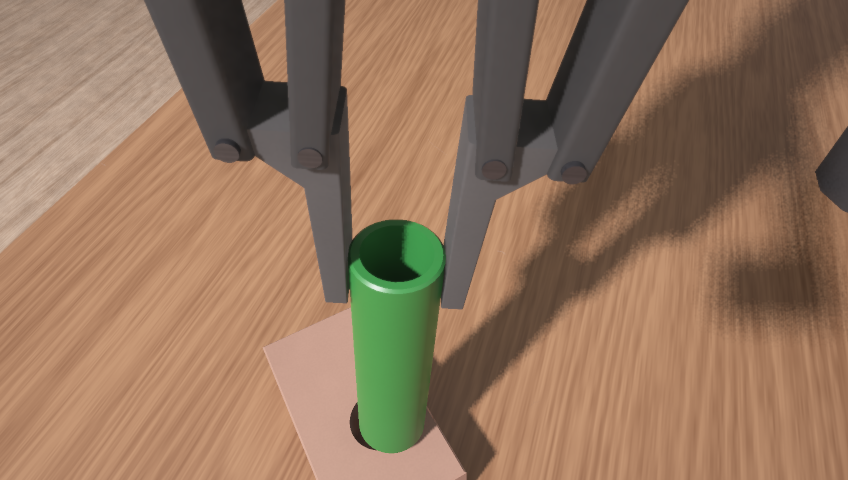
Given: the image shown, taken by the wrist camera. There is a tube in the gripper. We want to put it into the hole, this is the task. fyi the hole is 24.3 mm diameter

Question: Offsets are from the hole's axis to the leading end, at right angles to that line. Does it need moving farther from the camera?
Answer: Yes.

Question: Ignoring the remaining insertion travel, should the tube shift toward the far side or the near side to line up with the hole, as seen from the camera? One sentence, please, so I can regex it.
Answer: It should shift toward the far side.

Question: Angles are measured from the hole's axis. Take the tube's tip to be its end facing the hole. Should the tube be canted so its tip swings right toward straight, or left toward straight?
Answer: Right

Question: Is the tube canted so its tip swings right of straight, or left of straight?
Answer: Left

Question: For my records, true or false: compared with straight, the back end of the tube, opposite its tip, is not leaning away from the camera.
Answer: True

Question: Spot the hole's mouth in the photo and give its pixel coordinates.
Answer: [381, 418]

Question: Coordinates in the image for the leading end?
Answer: [391, 421]

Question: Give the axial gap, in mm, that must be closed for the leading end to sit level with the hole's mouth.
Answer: 5.0 mm

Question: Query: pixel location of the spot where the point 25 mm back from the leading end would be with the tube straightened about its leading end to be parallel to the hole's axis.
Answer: [384, 388]

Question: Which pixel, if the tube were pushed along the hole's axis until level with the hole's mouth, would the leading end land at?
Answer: [393, 426]

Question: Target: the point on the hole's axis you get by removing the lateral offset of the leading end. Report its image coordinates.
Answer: [380, 412]
